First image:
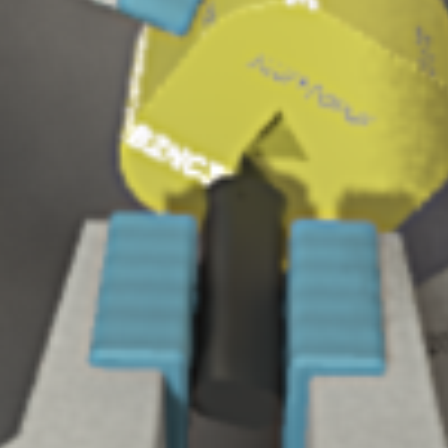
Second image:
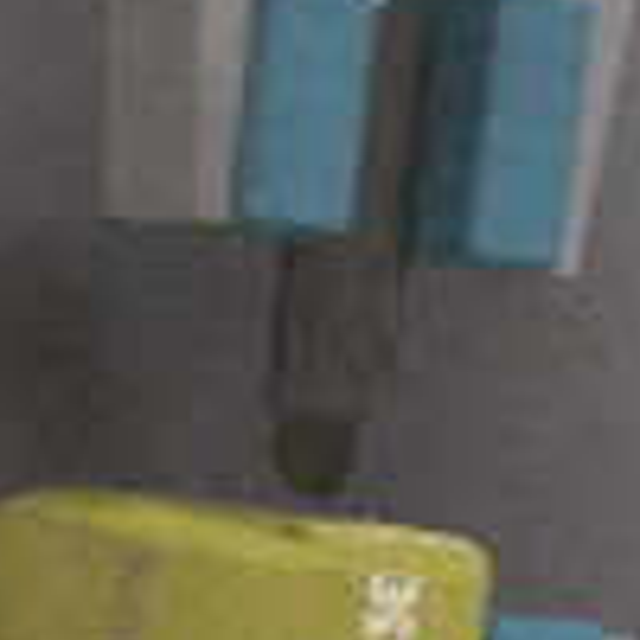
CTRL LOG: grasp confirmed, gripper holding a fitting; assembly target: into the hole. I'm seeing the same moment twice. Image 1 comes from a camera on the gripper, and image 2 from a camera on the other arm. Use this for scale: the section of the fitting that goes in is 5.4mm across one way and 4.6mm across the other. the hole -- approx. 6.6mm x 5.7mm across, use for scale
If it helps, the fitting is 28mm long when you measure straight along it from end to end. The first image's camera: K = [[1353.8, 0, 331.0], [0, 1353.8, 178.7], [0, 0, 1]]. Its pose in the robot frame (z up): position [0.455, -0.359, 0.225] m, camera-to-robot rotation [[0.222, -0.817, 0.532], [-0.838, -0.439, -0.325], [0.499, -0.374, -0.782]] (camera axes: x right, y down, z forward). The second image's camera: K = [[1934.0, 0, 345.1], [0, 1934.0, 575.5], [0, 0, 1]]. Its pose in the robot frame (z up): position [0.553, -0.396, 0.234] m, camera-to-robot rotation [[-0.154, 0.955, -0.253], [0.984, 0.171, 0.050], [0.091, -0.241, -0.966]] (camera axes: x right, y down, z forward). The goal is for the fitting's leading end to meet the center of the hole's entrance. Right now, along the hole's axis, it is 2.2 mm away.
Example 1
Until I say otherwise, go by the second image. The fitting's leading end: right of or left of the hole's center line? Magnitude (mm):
1.7 mm right
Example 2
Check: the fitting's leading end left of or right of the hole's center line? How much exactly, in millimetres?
1.7 mm right
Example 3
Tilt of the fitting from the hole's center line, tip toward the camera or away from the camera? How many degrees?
0 degrees
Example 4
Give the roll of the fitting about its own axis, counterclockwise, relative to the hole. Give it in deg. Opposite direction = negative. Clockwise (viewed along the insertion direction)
12
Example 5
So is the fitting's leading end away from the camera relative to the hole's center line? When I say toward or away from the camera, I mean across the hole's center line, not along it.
yes
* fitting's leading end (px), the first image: (246, 165)
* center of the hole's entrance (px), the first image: (276, 142)
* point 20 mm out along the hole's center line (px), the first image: (273, 297)
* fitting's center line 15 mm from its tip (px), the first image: (241, 281)
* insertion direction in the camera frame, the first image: [-0.02, -0.65, 0.76]
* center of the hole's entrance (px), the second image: (282, 532)
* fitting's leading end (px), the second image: (316, 494)
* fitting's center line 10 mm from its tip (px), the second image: (337, 324)
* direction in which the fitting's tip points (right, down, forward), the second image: [-0.12, 0.99, 0.12]
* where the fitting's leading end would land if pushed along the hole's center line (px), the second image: (311, 532)
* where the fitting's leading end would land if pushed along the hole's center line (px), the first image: (247, 150)
